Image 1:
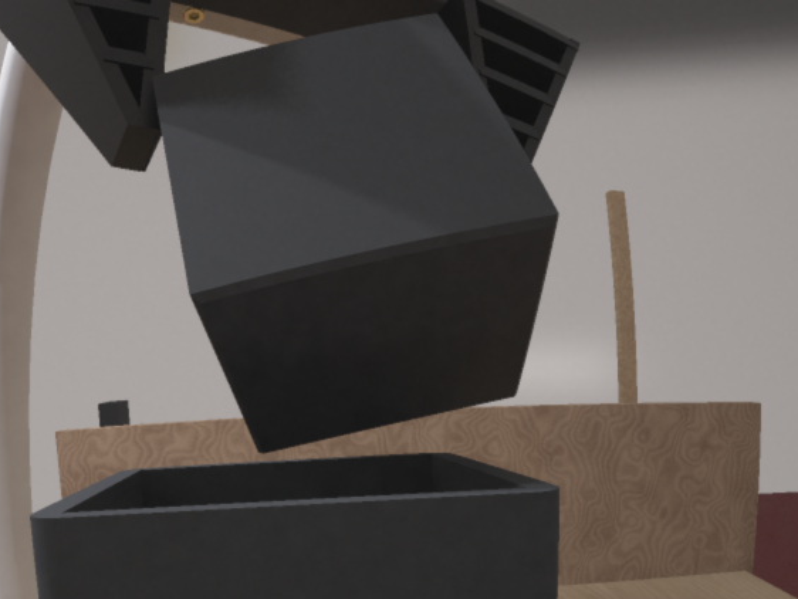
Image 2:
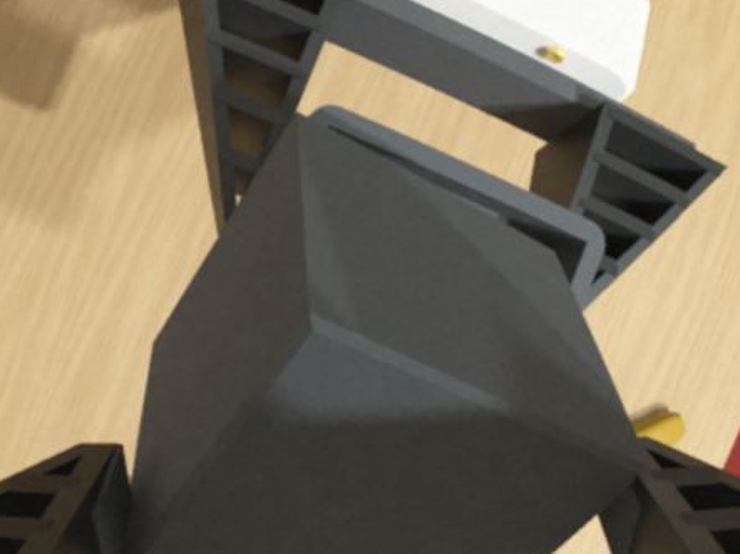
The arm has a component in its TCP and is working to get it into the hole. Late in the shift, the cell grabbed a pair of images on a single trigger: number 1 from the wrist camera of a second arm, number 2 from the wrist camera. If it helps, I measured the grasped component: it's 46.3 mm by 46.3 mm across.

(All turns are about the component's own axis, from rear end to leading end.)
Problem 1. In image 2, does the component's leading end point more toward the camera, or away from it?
Away

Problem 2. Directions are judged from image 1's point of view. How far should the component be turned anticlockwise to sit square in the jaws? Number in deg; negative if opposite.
-32.7

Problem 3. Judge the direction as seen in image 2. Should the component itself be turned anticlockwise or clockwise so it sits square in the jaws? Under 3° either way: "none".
Anticlockwise

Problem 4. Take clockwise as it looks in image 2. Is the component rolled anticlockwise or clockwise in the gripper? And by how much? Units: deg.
32.7° clockwise

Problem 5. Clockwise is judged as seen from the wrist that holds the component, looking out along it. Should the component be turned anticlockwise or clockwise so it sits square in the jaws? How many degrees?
32.7° anticlockwise
